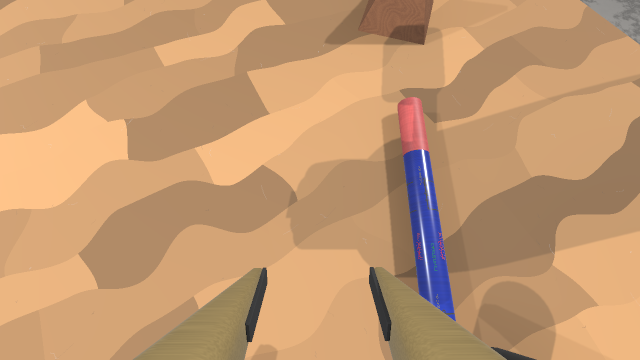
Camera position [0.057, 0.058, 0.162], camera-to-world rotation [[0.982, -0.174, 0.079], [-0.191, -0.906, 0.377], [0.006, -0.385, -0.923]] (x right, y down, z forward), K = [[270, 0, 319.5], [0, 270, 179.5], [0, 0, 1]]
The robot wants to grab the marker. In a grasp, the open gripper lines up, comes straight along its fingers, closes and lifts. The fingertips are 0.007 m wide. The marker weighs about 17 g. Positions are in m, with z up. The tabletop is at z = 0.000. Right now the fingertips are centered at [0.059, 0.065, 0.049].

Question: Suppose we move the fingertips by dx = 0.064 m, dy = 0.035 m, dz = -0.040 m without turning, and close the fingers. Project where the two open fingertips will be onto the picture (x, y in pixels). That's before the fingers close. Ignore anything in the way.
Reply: [379, 196] and [446, 196]

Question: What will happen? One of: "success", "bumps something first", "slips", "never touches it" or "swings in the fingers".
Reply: success

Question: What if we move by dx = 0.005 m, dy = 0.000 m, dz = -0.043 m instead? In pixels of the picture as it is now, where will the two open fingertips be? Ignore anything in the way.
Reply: [290, 277] and [364, 277]
